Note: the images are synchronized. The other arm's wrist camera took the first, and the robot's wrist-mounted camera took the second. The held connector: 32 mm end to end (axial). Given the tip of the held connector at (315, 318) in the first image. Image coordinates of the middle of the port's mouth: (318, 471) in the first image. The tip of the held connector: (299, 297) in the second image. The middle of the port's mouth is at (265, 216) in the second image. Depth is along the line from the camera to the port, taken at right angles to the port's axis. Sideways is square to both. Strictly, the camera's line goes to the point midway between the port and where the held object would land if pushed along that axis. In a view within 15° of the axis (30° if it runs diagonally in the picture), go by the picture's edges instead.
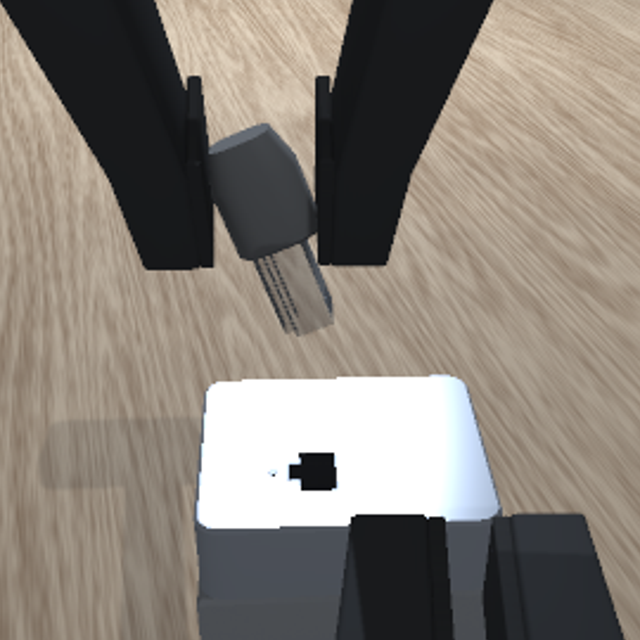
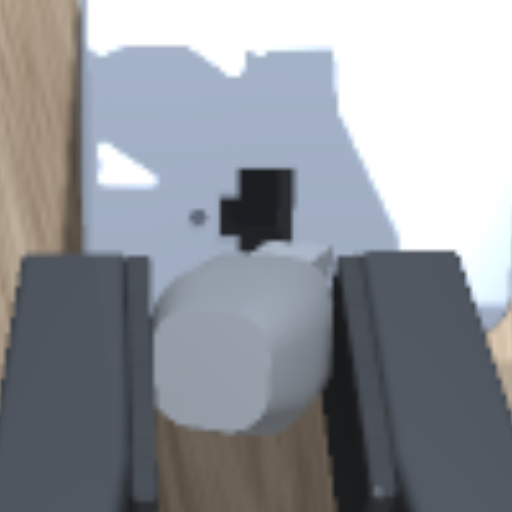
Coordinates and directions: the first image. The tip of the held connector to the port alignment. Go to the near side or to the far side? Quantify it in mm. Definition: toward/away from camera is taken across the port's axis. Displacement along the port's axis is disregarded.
Near side, 0.7 mm

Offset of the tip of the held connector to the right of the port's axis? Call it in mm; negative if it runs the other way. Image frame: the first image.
-0.1

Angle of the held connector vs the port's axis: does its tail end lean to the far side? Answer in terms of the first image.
Yes

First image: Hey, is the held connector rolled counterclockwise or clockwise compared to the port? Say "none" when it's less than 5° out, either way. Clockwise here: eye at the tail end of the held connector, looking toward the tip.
none

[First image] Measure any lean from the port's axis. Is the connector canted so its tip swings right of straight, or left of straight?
Right

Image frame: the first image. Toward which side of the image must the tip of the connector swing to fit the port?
Left
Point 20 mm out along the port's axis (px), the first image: (316, 381)
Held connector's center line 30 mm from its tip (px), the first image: (244, 152)
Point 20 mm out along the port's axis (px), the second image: (285, 267)
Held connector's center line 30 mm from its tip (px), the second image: (217, 364)
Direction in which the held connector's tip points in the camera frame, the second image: [0.36, -0.13, 0.93]
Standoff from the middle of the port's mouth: 32.2 mm
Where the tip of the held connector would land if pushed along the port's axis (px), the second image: (265, 210)
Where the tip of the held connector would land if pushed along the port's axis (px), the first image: (317, 469)

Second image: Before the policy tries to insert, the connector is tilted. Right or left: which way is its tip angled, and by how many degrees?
Right, 16.4 degrees

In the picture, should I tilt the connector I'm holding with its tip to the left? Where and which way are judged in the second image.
Yes

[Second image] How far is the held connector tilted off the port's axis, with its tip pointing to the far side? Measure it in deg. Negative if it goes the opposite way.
15.8
